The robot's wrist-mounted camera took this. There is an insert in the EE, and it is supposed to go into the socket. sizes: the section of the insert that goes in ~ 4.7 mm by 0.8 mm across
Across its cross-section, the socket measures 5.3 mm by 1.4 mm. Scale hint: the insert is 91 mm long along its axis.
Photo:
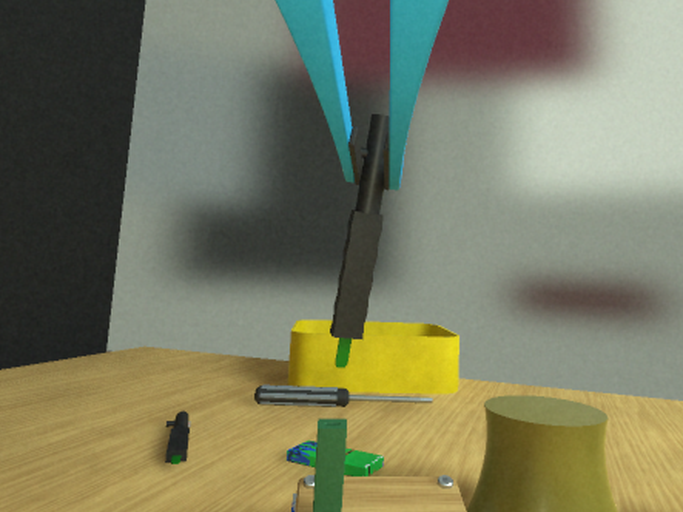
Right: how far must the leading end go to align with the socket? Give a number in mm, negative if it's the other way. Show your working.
Leading end at [340, 367], socket at [332, 423]
Gap along the axis ≈ 21.9 mm
Pushed straight in, it lands at [336, 424]
Its miss has a component of 4.6 px right
Scale that way ≈ 2.76 px/mm
Offset = 4.6 / 2.76 = 1.7 mm
So: -1.7
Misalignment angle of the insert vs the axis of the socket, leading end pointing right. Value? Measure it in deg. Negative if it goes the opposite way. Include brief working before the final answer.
Leading end at [340, 367]
50 mm back along its center line: [364, 230]
If it were straight, that would be at [349, 230]
The difference has a component of 15.1 px right
At about 2.87 px/mm, that's 15.1 / 2.87 = 5.3 mm
Its tail end leans asin(5.3 / 50) = 6° that way, so its leading end points left
So: -6
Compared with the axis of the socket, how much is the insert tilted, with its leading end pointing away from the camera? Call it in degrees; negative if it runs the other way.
-4
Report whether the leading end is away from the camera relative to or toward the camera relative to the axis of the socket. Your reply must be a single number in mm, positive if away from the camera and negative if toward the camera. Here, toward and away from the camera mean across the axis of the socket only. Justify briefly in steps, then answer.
Leading end at [340, 367], socket at [332, 423]
Gap along the axis ≈ 21.9 mm
Pushed straight in, it lands at [336, 424]
Its miss has a component of 0.8 px toward the camera
Scale that way ≈ 1.52 px/mm
Offset = 0.8 / 1.52 = 0.5 mm
So: -0.5
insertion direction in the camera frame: [-0.07, 0.99, 0.13]
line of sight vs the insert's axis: 69°
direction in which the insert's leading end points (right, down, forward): [-0.17, 0.98, 0.05]
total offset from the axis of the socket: 1.7 mm
